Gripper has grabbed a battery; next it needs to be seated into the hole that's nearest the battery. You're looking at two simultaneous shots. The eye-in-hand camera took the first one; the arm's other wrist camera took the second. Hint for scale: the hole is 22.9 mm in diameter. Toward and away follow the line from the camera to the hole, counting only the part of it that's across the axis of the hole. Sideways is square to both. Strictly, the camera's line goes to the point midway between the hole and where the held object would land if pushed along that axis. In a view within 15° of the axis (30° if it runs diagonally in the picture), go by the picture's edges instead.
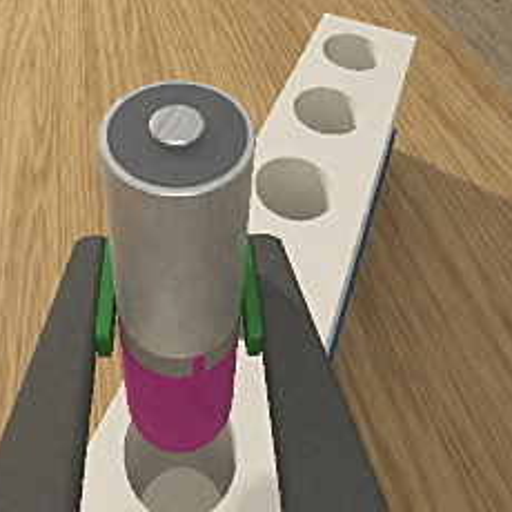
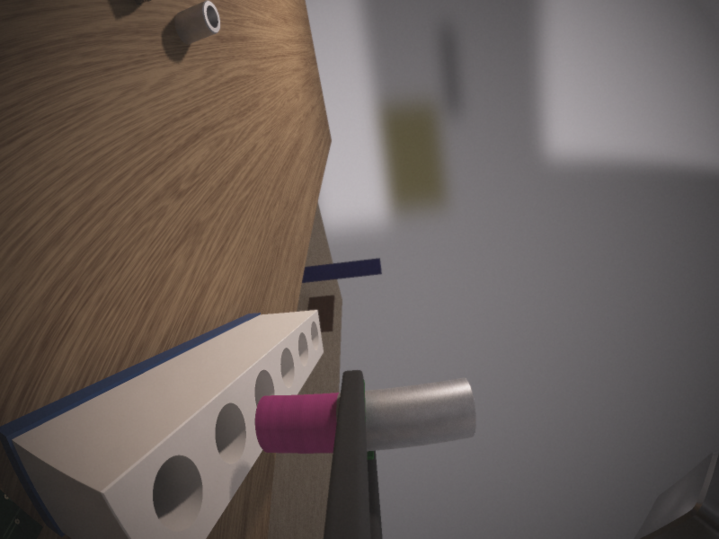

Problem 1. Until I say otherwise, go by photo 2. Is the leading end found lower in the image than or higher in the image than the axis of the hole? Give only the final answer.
Higher
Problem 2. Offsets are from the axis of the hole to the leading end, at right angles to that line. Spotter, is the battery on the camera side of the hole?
No
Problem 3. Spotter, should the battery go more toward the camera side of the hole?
Yes
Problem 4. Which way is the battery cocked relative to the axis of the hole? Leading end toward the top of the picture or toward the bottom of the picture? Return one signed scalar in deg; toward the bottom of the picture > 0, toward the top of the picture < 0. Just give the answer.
1
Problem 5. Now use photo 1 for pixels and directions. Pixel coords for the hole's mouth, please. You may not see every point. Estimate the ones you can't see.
[180, 447]
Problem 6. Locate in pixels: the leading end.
[179, 389]
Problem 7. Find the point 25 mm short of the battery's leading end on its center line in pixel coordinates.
[179, 318]
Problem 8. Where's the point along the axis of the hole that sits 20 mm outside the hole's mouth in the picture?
[179, 401]
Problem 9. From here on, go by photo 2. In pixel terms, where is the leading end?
[266, 424]
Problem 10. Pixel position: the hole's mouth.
[231, 433]
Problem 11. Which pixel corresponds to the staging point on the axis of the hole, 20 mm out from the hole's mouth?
[283, 436]
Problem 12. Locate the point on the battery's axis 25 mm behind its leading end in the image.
[335, 422]
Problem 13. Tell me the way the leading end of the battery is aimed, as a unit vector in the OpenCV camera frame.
[-0.99, 0.12, 0.06]
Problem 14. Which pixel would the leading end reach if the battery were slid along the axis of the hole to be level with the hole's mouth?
[235, 422]
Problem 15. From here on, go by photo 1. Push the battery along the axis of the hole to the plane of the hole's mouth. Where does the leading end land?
[180, 418]
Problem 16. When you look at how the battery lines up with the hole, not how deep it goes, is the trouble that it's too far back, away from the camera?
Yes
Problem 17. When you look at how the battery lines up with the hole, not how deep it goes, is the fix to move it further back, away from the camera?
No
